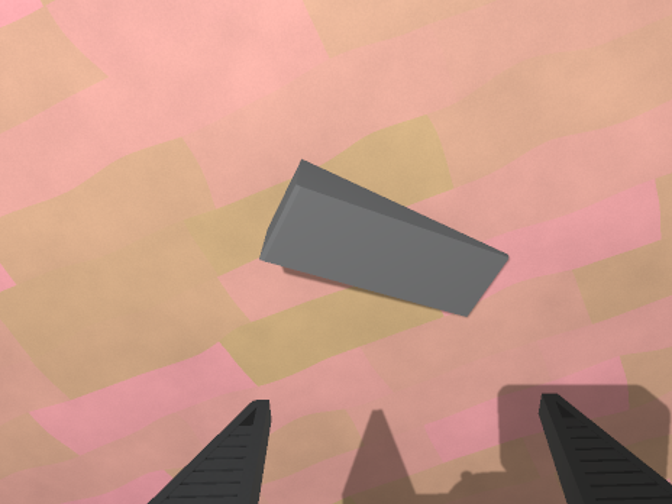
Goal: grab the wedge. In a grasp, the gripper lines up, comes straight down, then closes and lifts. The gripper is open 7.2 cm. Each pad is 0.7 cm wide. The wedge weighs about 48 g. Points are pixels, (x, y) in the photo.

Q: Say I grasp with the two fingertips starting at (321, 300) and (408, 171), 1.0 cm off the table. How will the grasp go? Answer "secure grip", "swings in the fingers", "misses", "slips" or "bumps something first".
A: secure grip
